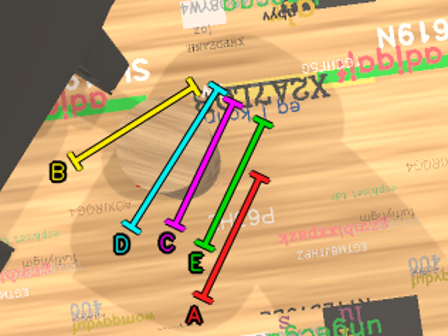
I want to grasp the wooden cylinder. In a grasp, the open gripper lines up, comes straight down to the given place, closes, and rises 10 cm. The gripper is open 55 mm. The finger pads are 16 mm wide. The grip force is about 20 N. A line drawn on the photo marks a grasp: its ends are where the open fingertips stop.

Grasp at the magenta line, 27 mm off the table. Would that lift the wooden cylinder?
Yes.
